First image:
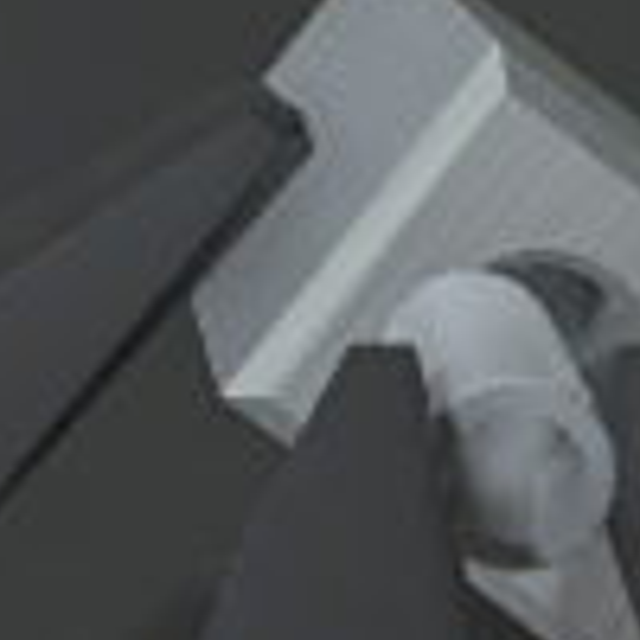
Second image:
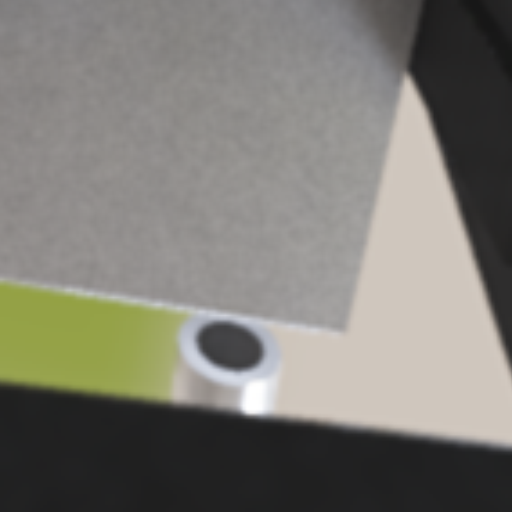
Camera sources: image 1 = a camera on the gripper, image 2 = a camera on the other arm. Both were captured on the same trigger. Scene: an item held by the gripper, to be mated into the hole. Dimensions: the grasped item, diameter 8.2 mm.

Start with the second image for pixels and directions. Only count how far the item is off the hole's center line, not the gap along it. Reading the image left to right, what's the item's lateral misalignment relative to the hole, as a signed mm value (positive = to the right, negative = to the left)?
+5.6 mm

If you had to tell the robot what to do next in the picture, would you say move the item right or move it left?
I'd say move it left.

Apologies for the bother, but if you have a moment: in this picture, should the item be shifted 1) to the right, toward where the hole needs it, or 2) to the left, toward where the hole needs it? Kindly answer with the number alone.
2
